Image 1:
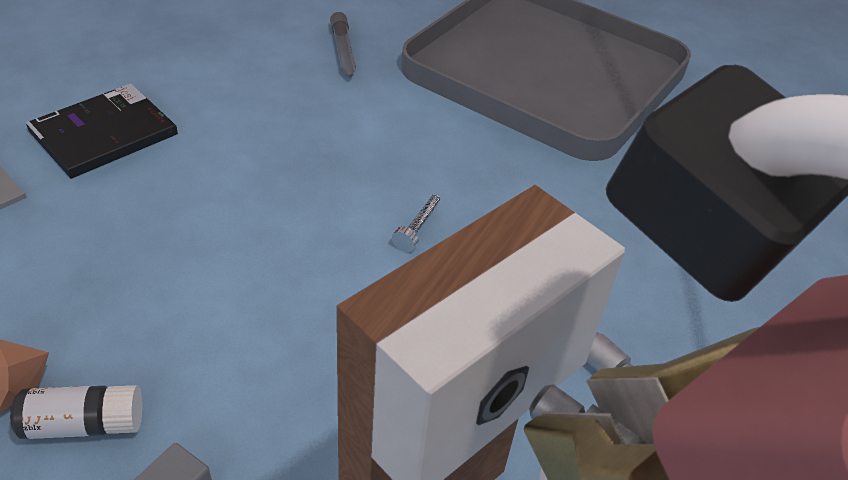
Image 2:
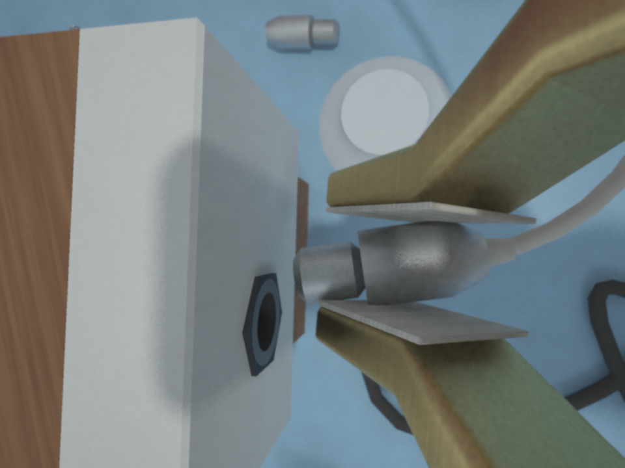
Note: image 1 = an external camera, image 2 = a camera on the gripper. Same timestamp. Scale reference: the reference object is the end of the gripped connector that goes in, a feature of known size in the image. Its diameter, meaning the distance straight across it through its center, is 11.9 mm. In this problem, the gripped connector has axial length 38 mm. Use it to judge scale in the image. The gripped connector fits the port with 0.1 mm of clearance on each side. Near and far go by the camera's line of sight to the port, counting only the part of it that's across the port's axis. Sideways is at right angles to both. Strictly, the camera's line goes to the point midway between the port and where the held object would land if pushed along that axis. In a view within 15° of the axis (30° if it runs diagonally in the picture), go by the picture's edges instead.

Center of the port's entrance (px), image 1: [504, 396]
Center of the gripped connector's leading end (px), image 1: [537, 397]
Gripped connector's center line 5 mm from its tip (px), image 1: [551, 407]
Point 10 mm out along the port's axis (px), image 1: [529, 419]
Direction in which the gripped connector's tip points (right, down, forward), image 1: [-0.77, -0.54, 0.33]
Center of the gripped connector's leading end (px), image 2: [297, 276]
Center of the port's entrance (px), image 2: [267, 321]
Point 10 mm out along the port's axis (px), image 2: [314, 324]
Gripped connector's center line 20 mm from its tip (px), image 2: [391, 264]
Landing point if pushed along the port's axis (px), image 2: [272, 275]
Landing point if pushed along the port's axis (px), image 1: [523, 385]
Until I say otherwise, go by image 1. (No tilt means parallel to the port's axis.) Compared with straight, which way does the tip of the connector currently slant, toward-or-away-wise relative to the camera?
Toward the camera
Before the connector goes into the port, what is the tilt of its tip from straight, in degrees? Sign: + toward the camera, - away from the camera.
+9°
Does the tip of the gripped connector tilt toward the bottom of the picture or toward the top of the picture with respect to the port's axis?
Down
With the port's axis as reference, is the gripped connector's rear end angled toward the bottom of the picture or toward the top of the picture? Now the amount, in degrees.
5° up
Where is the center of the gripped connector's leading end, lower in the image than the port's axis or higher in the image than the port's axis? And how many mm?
6.3 mm higher
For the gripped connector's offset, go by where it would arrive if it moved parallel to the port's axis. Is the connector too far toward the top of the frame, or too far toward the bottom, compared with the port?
Too far toward the top
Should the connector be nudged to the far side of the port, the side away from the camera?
No
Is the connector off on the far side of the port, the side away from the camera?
Yes
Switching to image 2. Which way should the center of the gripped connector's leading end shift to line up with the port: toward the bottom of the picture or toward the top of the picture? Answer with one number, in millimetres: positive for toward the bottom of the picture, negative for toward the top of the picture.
9.5
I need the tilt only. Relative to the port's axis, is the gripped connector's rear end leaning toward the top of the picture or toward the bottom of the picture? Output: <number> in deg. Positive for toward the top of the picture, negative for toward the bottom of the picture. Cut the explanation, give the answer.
10
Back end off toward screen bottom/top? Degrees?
Toward screen top, 10°
